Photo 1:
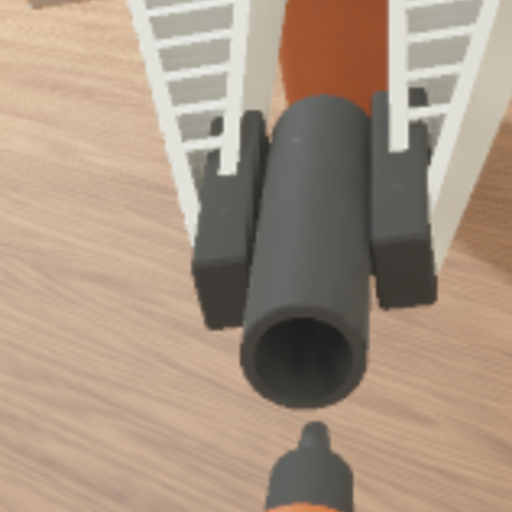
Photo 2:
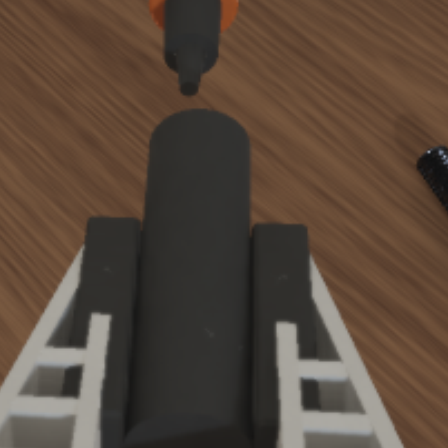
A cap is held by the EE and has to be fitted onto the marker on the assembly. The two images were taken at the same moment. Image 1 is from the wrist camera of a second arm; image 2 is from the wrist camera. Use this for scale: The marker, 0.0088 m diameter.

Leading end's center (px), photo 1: (303, 359)
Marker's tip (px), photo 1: (315, 431)
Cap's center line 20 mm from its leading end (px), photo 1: (312, 259)
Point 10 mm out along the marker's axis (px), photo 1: (320, 374)
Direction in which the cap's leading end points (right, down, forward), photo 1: [-0.14, 0.65, -0.75]
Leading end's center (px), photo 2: (199, 145)
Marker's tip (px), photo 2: (188, 89)
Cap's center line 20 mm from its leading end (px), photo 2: (195, 255)
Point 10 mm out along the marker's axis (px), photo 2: (186, 136)
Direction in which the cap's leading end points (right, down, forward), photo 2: [0.10, -0.71, 0.69]
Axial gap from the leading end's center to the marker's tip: 12 mm
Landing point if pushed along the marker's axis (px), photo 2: (202, 86)
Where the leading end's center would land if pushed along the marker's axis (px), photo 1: (296, 429)
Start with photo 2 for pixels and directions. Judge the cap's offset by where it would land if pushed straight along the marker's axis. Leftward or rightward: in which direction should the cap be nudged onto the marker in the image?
Leftward
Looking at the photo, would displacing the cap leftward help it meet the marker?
Yes
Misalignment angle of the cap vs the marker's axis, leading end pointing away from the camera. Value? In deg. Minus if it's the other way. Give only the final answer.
0
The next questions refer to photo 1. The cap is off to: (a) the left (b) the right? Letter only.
a
